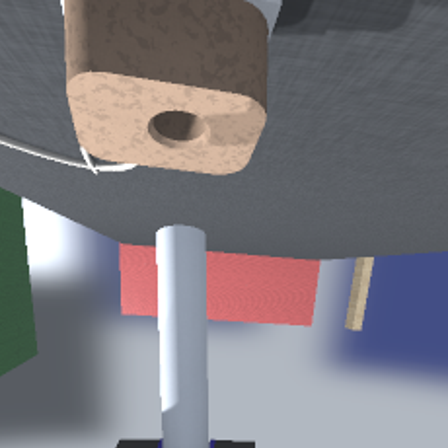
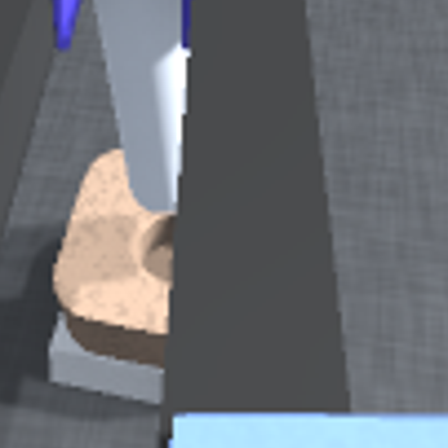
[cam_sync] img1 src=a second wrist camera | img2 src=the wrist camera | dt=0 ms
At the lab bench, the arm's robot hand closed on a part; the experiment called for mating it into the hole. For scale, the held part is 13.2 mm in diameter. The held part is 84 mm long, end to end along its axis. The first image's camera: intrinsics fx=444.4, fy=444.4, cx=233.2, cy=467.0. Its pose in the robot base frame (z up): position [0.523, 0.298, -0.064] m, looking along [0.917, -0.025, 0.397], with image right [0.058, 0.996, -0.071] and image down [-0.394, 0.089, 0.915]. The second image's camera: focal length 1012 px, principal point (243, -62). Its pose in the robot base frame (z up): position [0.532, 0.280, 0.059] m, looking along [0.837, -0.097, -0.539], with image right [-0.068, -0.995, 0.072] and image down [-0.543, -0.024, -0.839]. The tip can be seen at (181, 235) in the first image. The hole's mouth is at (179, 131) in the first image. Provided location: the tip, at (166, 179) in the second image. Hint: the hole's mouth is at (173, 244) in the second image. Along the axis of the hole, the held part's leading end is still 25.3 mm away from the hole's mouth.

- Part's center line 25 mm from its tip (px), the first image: (183, 330)
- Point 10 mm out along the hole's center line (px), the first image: (179, 172)
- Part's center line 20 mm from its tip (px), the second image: (159, 119)
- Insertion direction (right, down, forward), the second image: [-0.02, 0.66, 0.75]
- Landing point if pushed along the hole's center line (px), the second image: (171, 241)
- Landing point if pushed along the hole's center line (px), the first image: (181, 132)

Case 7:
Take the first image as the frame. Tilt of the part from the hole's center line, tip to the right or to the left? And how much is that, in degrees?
1.4° left
